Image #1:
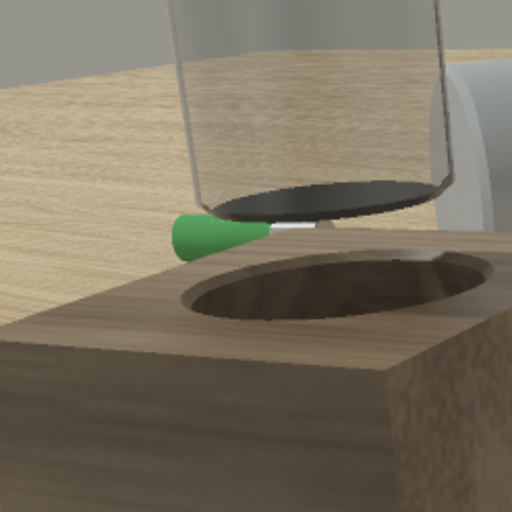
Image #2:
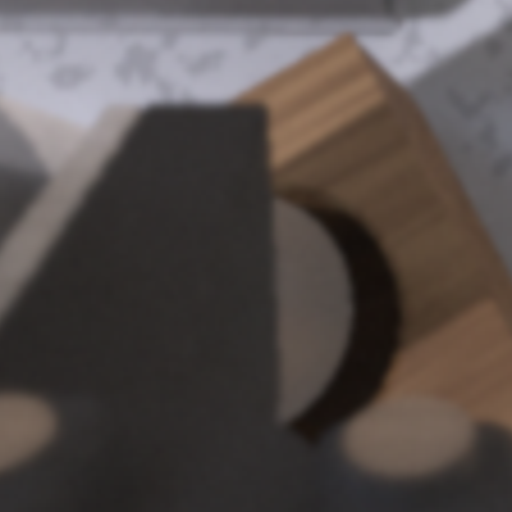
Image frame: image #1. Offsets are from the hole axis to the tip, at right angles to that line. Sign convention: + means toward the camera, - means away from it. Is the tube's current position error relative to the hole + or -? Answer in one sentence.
The error is -.
